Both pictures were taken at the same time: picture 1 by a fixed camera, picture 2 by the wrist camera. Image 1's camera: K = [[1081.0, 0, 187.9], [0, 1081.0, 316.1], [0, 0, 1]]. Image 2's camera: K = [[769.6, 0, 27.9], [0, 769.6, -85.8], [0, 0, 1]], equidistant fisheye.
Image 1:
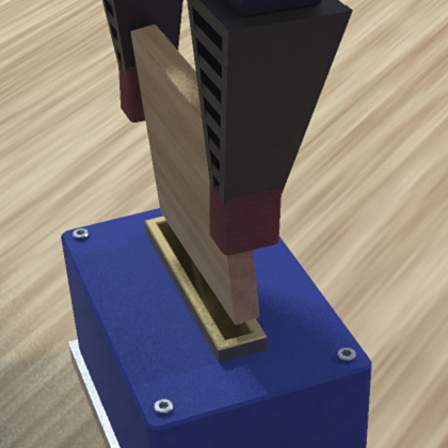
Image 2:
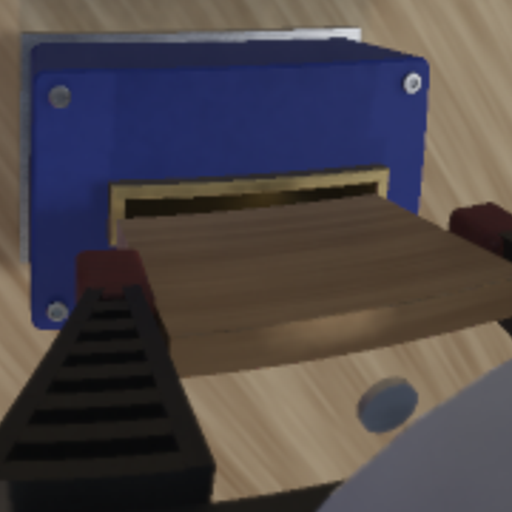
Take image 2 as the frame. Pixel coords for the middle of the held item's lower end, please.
(252, 223)
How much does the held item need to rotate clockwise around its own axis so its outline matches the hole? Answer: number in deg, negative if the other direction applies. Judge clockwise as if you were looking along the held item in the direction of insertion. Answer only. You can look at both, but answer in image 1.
2
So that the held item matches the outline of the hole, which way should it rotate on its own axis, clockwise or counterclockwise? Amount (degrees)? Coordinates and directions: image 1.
2 deg clockwise
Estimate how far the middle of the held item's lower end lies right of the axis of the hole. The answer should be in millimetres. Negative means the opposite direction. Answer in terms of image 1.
1.7
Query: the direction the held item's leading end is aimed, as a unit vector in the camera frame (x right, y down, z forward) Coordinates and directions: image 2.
[-0.01, 0.11, 0.99]
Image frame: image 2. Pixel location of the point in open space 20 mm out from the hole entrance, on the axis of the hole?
(287, 243)
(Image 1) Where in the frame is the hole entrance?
(201, 273)
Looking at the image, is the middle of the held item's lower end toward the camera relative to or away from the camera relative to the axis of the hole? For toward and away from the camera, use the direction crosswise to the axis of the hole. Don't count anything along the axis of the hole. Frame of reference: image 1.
Toward
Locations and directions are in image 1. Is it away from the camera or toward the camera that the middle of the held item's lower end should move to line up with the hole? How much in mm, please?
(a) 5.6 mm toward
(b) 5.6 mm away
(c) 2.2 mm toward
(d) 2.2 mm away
d
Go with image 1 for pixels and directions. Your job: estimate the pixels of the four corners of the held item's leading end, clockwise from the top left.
(160, 212), (182, 205), (259, 317), (235, 325)
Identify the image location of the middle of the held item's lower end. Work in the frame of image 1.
(206, 261)
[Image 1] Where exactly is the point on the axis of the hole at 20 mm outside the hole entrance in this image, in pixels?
(197, 211)
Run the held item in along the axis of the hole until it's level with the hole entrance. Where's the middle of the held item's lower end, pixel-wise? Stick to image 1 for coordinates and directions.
(207, 278)
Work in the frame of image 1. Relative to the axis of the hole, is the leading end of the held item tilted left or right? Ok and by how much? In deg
3 deg right
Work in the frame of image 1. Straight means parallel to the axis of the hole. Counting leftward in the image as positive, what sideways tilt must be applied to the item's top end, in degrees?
-3°
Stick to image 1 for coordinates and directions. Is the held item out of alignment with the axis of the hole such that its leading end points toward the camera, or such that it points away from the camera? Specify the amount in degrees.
1 deg away
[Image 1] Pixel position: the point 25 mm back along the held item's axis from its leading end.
(196, 182)
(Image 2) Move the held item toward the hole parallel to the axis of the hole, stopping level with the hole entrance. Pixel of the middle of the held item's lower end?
(244, 214)
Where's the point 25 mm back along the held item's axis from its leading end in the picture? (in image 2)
(294, 263)
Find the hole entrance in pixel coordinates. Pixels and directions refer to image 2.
(256, 209)
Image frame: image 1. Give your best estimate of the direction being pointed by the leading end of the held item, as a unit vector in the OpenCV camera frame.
[0.12, 0.75, 0.65]
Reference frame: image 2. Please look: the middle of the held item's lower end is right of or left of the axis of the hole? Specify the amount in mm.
2.6 mm left
